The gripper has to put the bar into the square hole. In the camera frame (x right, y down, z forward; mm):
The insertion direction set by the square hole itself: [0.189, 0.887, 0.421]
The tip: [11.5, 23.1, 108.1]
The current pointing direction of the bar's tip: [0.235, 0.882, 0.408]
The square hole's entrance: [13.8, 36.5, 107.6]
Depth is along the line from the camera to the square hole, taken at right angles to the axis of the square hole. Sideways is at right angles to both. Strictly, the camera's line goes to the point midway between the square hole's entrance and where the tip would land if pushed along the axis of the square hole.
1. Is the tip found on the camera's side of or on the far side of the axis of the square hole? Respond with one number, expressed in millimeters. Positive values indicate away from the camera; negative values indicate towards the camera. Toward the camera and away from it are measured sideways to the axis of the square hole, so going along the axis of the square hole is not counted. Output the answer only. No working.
6.2
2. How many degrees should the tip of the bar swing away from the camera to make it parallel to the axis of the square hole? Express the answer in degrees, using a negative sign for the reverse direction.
1
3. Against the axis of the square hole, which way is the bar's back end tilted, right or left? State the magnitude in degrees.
3° left
